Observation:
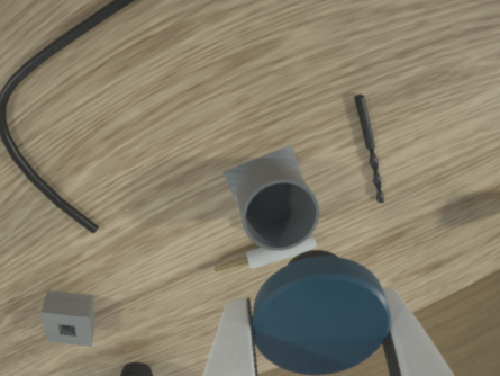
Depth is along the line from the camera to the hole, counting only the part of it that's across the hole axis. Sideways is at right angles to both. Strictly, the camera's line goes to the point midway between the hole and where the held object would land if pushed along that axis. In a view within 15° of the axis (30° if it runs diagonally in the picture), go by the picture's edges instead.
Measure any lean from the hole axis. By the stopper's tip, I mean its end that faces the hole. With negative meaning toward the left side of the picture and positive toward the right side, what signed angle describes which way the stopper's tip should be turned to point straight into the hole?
-9.2°
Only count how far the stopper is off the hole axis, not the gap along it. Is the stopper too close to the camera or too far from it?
Too far
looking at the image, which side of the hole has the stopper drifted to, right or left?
right
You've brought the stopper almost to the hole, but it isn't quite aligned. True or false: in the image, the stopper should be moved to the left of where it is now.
True
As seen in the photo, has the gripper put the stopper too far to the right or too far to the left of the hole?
It has put it too far to the right.
